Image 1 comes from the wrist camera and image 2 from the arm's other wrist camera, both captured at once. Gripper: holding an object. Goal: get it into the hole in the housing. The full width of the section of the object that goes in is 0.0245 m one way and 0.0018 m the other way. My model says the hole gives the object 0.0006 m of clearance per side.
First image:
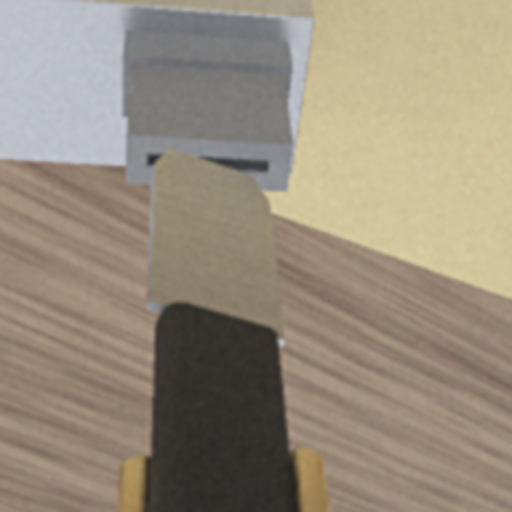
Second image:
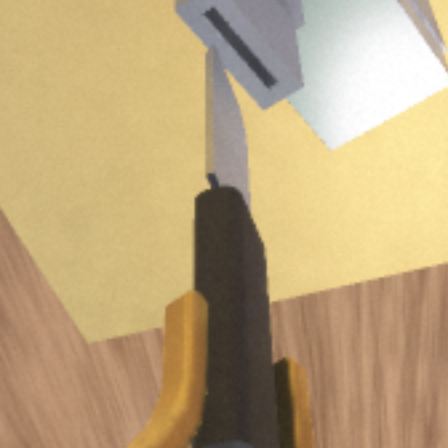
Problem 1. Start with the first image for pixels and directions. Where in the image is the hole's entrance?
(209, 164)
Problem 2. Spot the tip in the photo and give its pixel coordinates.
(211, 164)
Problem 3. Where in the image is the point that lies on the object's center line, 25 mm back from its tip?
(214, 240)
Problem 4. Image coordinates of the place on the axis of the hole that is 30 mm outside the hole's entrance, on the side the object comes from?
(212, 253)
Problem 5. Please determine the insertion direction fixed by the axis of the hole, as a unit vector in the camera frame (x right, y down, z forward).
[-0.08, -0.66, 0.75]
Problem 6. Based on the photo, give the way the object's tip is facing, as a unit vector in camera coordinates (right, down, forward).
[-0.08, -0.66, 0.75]
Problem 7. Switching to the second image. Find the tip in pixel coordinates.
(226, 77)
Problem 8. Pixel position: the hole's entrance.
(241, 50)
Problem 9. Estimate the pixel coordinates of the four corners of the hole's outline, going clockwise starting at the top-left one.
(203, 15), (213, 8), (277, 83), (268, 89)
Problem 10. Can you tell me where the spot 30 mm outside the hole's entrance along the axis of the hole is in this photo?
(246, 128)
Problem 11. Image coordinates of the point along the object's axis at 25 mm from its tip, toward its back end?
(228, 144)
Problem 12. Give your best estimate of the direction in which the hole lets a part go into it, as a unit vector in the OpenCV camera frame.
[-0.08, -0.66, 0.75]
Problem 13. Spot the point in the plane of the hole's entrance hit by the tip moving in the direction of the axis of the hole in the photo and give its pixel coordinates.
(225, 60)
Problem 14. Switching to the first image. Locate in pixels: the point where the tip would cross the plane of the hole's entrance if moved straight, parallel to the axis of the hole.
(210, 145)
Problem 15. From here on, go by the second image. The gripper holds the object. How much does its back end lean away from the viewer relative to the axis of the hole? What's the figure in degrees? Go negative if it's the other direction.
0
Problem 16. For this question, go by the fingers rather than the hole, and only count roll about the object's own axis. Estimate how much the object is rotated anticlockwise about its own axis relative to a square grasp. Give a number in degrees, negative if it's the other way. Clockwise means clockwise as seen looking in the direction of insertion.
-24
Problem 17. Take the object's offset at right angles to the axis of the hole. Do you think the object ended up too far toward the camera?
No
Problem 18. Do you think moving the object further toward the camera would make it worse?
No
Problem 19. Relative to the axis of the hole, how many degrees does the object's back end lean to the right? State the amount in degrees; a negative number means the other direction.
0
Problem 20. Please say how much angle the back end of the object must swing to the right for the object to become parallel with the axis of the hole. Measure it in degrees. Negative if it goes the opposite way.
0
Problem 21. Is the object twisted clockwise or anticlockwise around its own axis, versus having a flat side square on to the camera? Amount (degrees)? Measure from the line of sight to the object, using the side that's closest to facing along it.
17° anticlockwise
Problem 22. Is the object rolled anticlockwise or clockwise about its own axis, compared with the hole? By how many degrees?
19° clockwise
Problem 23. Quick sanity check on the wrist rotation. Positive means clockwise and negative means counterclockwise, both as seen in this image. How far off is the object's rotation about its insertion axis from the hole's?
19°
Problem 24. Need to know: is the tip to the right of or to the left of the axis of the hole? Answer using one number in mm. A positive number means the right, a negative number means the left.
-3.9
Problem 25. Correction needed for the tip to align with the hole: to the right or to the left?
right
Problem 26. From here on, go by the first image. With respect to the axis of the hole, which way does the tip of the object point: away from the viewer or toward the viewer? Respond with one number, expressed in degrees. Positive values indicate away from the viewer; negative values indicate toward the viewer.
0
